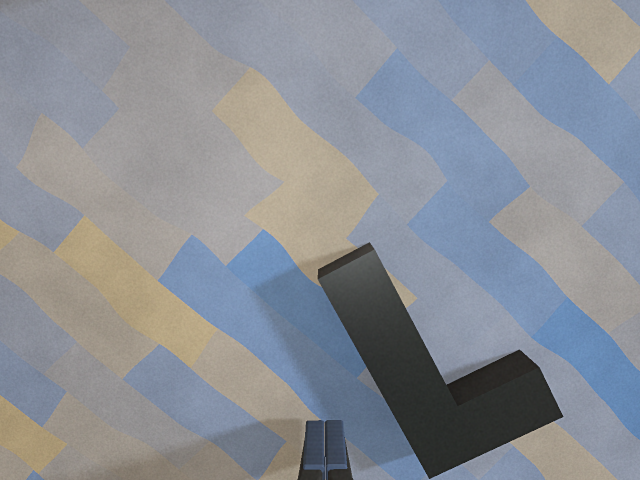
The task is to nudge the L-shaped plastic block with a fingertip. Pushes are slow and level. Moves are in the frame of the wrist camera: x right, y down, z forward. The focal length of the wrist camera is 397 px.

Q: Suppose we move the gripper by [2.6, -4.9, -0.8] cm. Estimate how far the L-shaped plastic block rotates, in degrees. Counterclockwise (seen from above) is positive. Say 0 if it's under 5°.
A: -29
